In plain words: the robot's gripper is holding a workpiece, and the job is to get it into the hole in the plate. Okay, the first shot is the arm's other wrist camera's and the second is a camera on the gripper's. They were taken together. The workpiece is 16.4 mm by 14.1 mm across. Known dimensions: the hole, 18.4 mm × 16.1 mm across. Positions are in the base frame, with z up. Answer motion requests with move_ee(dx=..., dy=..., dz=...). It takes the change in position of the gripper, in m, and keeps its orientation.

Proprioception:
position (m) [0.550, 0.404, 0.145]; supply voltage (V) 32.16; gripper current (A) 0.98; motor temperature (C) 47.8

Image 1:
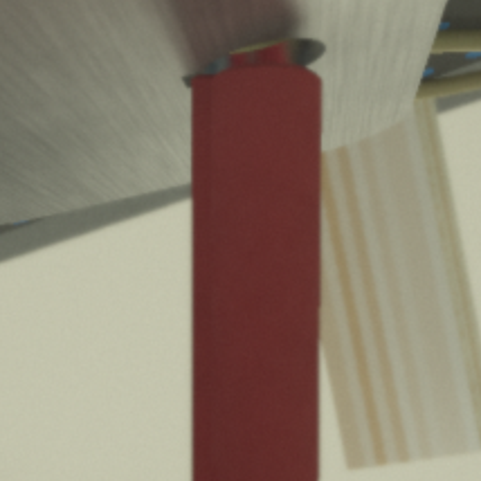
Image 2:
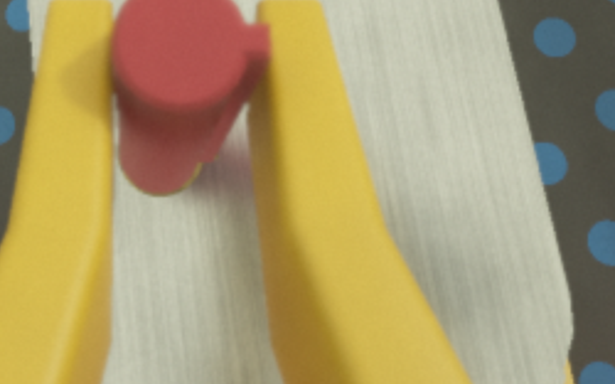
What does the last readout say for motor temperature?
47.8 C

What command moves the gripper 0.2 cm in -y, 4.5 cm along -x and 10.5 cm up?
move_ee(dx=-0.045, dy=-0.002, dz=0.105)
